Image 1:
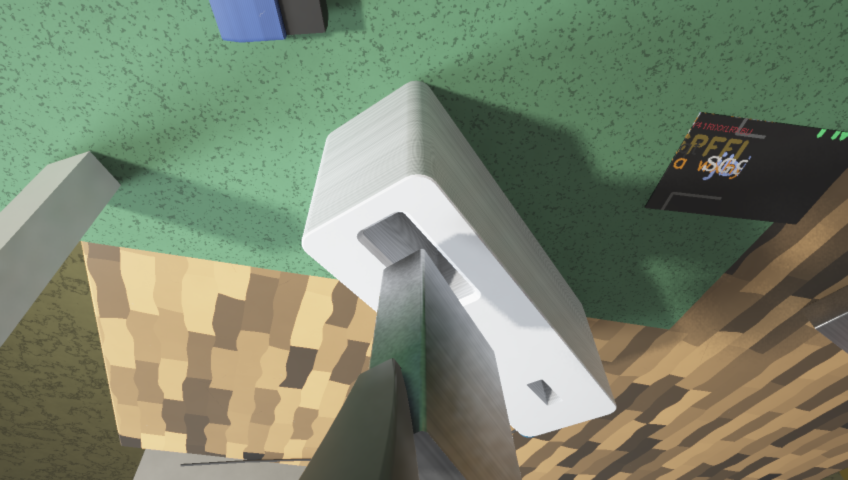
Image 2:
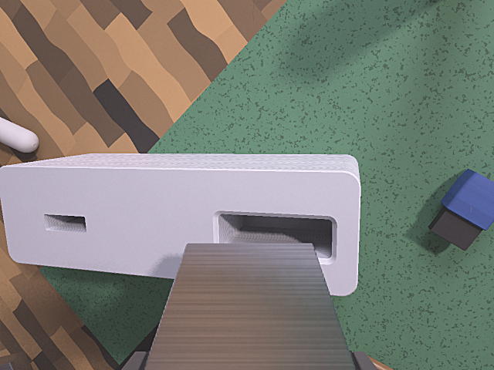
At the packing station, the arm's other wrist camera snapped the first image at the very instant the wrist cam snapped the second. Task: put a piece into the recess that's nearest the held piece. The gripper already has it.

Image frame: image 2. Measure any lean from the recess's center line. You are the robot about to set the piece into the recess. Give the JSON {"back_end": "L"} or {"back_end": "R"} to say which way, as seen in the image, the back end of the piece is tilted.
{"back_end": "R"}

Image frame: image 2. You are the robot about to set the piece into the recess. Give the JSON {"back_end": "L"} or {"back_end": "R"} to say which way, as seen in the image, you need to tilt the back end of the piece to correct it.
{"back_end": "L"}

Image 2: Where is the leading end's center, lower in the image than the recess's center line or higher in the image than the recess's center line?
Lower

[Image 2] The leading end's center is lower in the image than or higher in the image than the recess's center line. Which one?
Lower

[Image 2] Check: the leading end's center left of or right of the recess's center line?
Left

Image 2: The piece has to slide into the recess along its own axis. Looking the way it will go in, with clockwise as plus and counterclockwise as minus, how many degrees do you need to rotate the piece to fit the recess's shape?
-2.5°

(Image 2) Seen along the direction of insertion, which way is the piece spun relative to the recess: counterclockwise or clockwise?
It's spun clockwise.

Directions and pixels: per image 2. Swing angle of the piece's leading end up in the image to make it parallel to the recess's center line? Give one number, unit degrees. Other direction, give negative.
-8.4
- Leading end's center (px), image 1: (441, 313)
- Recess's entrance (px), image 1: (422, 268)
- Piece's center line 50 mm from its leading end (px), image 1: (448, 431)
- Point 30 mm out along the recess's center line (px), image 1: (424, 336)
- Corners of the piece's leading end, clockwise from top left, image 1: (381, 270), (423, 247), (495, 353), (456, 372)
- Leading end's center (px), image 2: (249, 261)
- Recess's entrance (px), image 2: (272, 237)
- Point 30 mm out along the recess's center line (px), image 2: (254, 263)
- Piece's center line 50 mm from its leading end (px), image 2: (249, 360)
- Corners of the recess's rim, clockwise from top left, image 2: (216, 214), (332, 220), (331, 260), (218, 251)
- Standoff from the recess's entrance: 19.6 mm
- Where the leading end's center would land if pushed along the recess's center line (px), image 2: (261, 244)
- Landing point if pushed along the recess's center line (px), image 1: (438, 271)
